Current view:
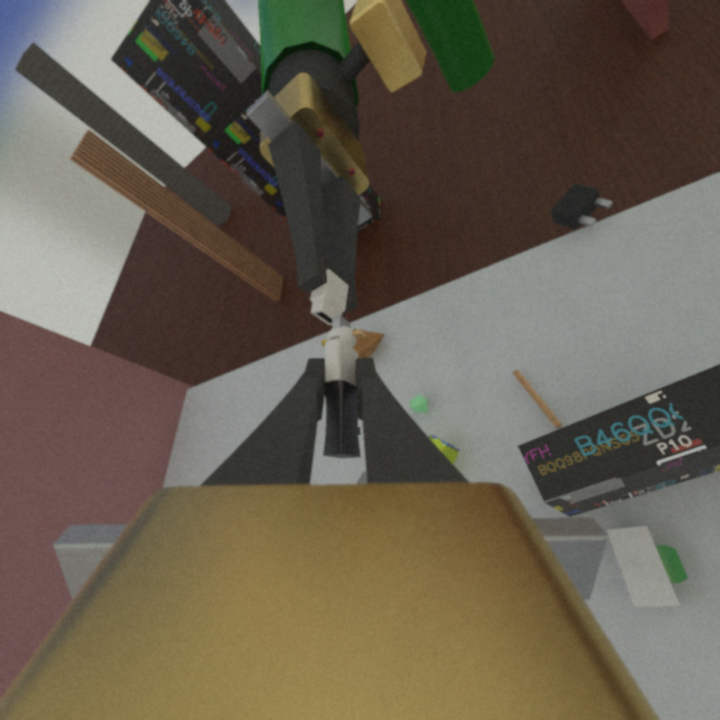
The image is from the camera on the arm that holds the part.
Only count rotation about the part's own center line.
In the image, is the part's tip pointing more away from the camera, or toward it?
Away
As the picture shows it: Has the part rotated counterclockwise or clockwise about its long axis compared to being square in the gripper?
Counterclockwise
